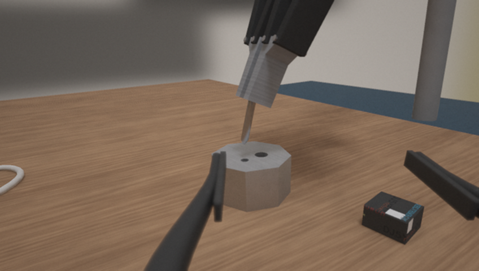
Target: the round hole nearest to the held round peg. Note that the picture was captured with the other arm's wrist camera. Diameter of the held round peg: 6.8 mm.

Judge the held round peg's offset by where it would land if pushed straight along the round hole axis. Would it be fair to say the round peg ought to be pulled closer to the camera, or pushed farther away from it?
pulled
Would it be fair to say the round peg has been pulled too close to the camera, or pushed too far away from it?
pushed
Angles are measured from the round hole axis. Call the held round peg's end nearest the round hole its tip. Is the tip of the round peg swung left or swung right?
It's swung left.
